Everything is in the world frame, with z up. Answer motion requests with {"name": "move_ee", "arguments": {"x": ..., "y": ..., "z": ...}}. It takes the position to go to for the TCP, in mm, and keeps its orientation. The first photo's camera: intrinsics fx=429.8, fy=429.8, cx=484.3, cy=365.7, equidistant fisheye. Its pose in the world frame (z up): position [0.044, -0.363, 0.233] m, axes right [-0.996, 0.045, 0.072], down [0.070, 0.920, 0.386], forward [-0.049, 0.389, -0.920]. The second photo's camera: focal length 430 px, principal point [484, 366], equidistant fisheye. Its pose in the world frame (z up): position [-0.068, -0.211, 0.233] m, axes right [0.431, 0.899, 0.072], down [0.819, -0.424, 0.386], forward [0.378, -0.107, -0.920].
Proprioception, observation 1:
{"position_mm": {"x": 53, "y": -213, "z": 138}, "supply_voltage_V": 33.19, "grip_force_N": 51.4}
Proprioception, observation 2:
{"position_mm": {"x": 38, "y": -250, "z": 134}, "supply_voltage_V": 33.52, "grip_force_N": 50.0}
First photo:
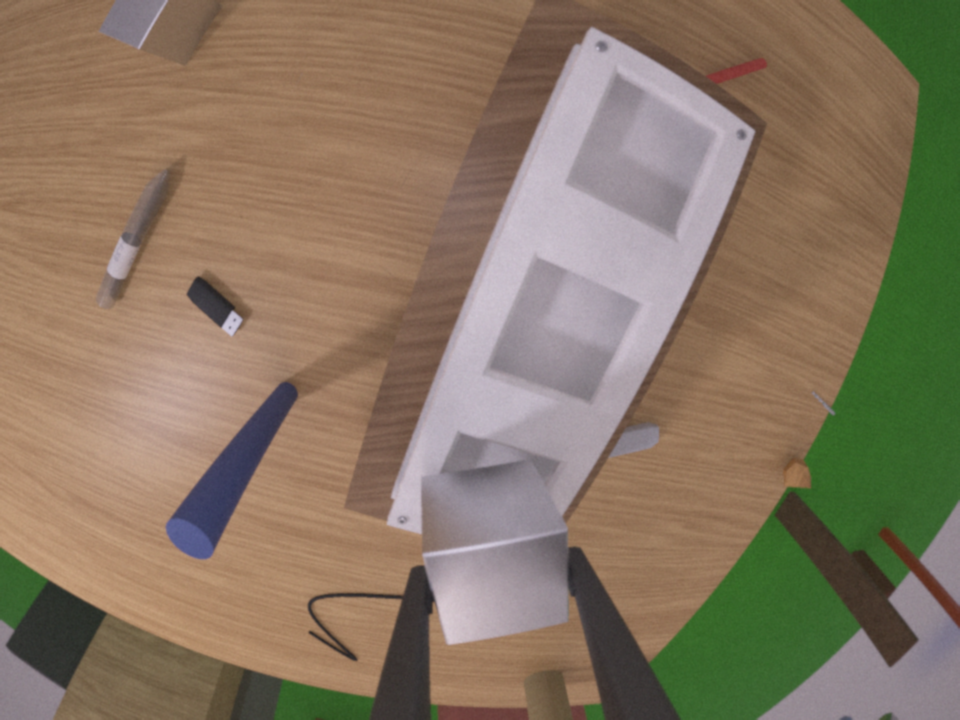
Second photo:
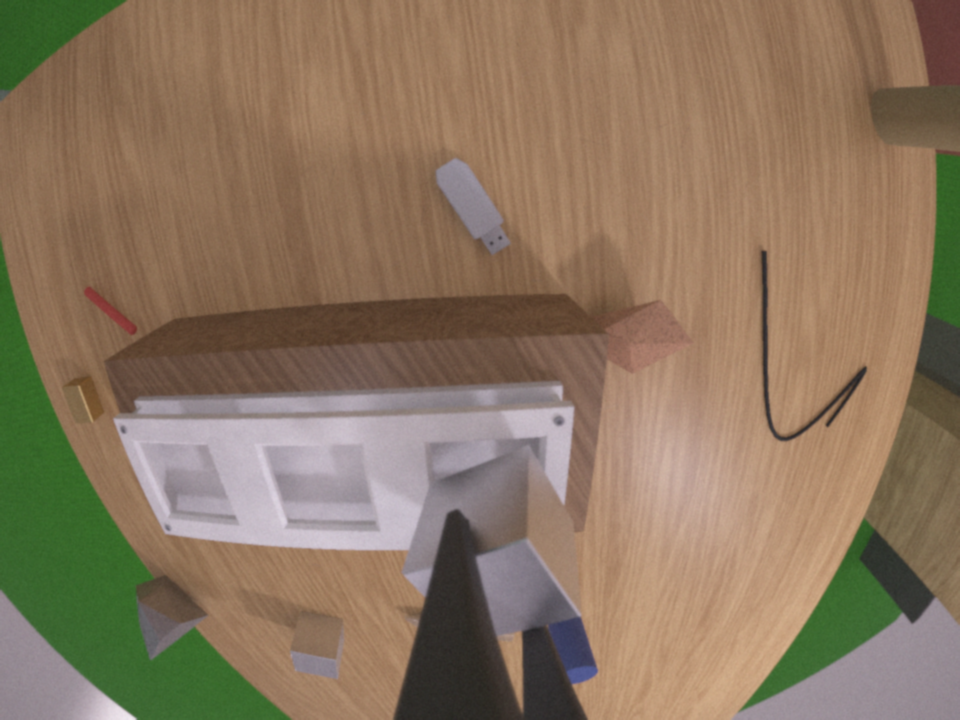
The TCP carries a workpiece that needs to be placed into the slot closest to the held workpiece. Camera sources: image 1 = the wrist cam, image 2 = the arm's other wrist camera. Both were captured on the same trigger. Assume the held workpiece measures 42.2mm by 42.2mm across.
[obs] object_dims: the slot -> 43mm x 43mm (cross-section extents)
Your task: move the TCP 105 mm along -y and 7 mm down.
{"name": "move_ee", "arguments": {"x": 38, "y": -355, "z": 127}}
